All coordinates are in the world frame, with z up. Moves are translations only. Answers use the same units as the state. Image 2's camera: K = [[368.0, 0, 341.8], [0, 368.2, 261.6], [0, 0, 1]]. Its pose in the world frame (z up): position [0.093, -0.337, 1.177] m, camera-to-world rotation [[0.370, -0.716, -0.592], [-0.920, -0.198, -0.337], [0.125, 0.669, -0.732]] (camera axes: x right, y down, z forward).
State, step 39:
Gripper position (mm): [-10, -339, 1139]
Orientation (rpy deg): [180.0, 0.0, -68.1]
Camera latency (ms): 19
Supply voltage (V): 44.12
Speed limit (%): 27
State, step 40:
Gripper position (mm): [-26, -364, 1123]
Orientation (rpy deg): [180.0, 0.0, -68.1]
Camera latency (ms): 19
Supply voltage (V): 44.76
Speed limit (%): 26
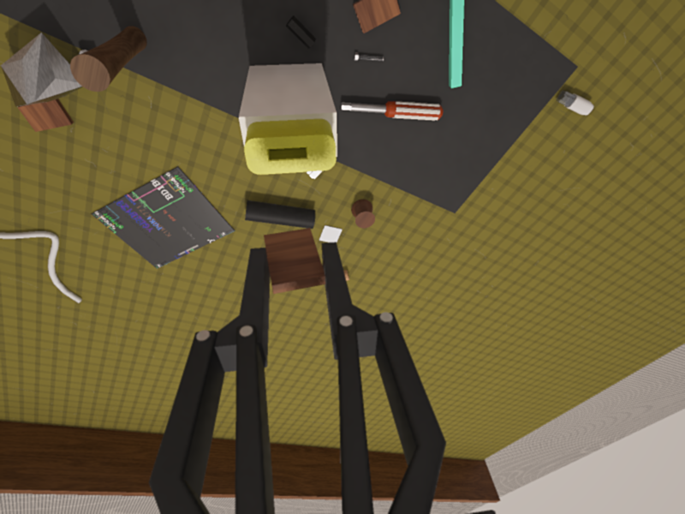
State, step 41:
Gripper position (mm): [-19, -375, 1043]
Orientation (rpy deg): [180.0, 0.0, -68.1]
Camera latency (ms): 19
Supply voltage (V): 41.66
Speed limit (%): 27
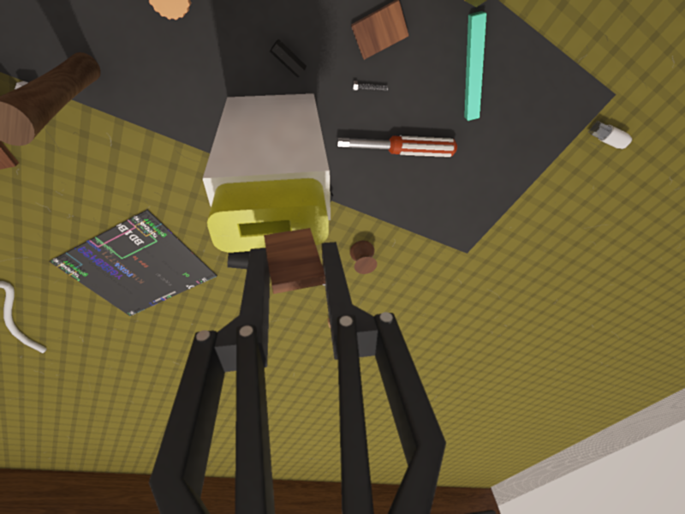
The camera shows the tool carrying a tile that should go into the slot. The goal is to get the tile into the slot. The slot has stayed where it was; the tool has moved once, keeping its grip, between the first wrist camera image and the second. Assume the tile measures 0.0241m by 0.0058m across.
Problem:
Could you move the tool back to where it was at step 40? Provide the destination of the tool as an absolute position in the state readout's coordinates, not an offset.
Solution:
[-26, -364, 1123]
